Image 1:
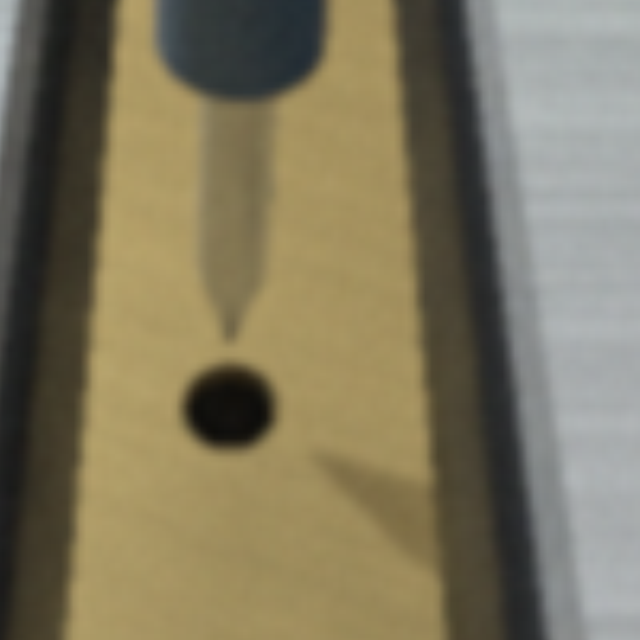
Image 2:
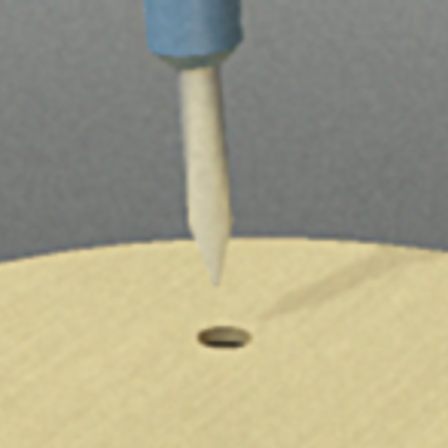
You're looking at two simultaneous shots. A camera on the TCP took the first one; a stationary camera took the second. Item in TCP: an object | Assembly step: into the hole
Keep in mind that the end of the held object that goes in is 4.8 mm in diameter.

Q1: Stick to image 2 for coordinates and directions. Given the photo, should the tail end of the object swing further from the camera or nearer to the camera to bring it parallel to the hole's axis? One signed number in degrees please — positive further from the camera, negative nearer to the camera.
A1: -2
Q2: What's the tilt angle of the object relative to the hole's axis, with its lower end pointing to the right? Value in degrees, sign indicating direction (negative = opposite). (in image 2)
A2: 5
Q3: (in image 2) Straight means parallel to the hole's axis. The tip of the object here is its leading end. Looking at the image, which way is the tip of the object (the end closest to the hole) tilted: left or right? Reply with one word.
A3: right
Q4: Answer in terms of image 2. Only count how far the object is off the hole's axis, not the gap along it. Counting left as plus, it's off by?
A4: 1 mm
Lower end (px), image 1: (229, 338)
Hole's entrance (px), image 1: (229, 406)
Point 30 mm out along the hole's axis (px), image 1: (233, 120)
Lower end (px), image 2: (216, 285)
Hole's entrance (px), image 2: (224, 337)
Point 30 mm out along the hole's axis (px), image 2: (226, 76)
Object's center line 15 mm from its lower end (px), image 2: (205, 155)
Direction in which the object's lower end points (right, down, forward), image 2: [0.09, 0.83, 0.55]
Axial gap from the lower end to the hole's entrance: 6 mm
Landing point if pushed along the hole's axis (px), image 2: (216, 337)
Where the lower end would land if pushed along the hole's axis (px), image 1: (229, 394)
